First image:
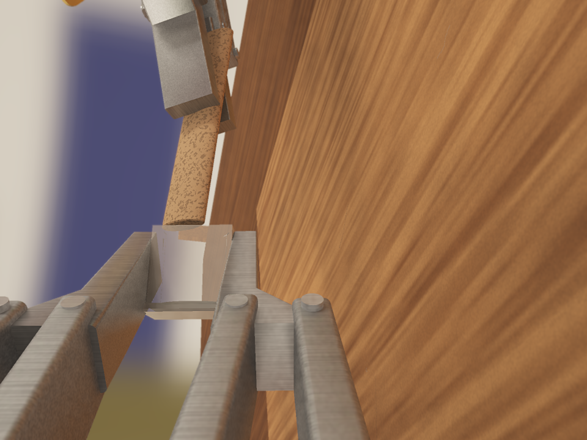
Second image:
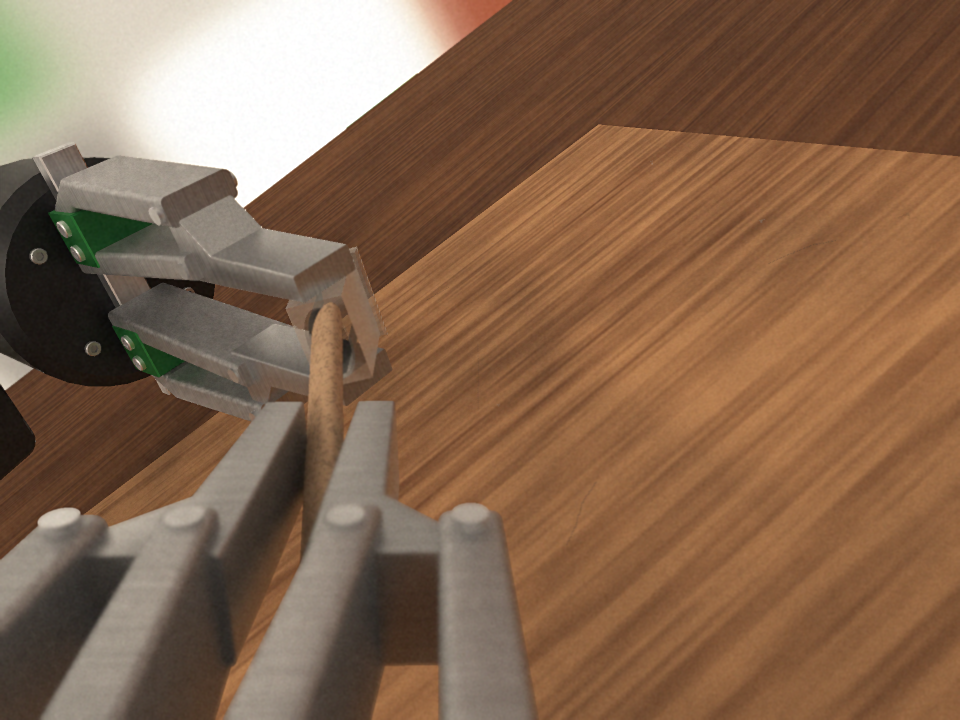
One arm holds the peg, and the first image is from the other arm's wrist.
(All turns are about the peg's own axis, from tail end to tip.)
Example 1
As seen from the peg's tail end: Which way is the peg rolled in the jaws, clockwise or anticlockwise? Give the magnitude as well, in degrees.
clockwise, 15°
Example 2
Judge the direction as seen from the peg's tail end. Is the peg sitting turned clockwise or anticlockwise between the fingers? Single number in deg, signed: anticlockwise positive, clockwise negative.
-15
